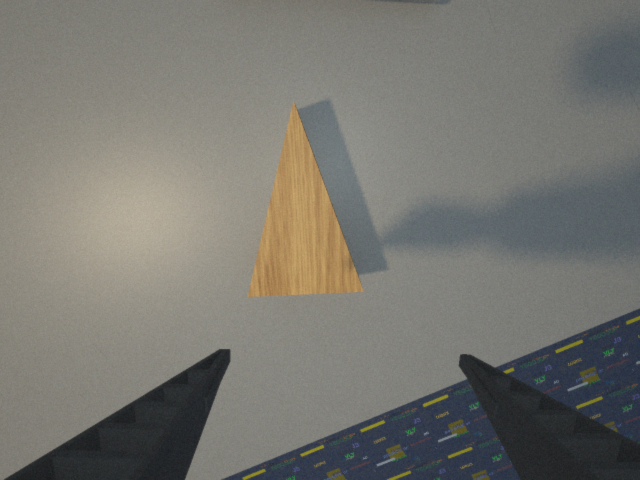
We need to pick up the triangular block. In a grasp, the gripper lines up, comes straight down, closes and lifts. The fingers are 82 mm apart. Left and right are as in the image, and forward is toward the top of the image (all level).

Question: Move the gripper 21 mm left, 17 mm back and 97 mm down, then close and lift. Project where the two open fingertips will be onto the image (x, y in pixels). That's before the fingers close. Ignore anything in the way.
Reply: (237, 296) and (364, 299)

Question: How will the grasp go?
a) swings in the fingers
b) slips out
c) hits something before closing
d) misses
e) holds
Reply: d

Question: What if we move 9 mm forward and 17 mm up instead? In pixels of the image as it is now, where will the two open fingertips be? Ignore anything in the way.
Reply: (214, 358) and (483, 364)

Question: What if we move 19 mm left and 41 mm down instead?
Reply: (213, 307) and (385, 311)

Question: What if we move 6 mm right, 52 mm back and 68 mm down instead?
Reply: (276, 372) and (416, 375)

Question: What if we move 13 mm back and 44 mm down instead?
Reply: (255, 329) and (421, 333)

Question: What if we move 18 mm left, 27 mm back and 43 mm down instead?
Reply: (220, 355) and (384, 359)

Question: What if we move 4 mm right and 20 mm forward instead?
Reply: (237, 303) and (474, 308)

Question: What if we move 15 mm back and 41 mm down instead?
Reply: (254, 335) and (423, 339)
